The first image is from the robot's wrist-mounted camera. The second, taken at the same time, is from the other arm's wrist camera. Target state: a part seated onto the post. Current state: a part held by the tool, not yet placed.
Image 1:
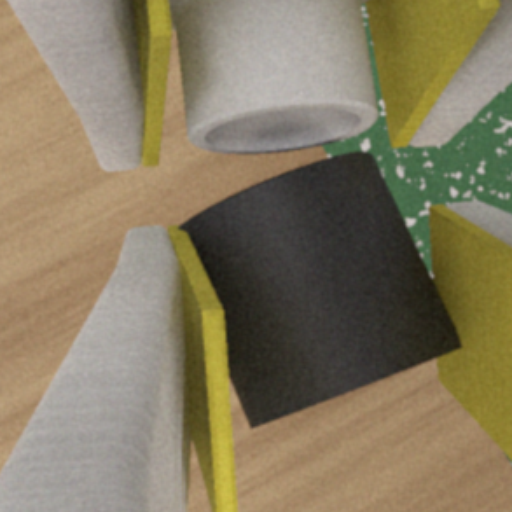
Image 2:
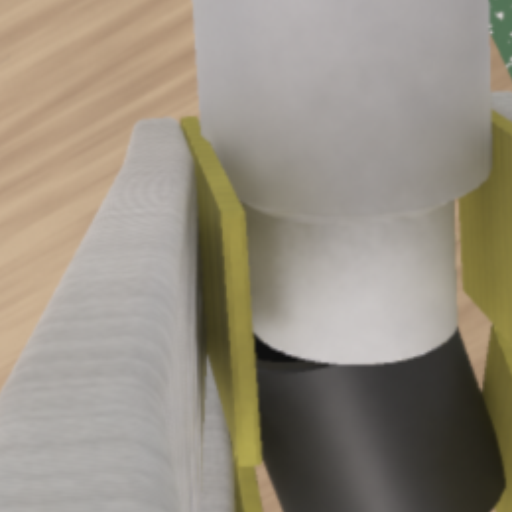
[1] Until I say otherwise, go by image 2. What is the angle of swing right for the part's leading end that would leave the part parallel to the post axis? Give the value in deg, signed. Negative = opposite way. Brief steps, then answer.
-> Leading end at (325, 306)
20 mm back along its center line: (379, 448)
If it were straight, that would be at (332, 458)
The difference has a component of 46.9 px right
At about 8.36 px/mm, that's 46.9 / 8.36 = 5.6 mm
Its rear end leans asin(5.6 / 20) = 16° that way, so its leading end points left
Answer: 16
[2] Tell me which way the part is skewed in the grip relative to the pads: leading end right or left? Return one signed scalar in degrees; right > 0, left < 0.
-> -17
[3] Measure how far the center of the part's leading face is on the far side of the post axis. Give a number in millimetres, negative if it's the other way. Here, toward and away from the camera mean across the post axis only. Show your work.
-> Image 2: leading end at (325, 306), post at (351, 320)
Image 1: leading end at (270, 196), post at (282, 130)
Let g be the gap along the axis, d the offset away from image 2's camera, and s the offset to the right in image 2
s ≈ -2.8 mm
In image 2 it looks -1.6 mm out along the axis: 0.91 g - 0.41 d = -1.6
In image 1 it looks 8.2 mm out along the axis: 0.97 g + 0.25 d = 8.2
Solving: g = 4.7 mm, d = 14.4 mm
Answer: 14.4
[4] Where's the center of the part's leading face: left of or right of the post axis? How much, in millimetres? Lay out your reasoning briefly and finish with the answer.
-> Leading end at (325, 306), post at (351, 320)
Gap along the axis ≈ 4.7 mm
Pushed straight on, it lands at (323, 269)
Its miss has a component of 24.9 px left
Scale that way ≈ 8.95 px/mm
Offset = 24.9 / 8.95 = 2.8 mm
Answer: left, 2.8 mm
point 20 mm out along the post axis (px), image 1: (304, 299)
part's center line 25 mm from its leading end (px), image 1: (353, 382)
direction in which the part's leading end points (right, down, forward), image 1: [-0.35, -0.89, 0.30]
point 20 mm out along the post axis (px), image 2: (358, 486)
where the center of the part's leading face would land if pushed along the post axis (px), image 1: (265, 161)
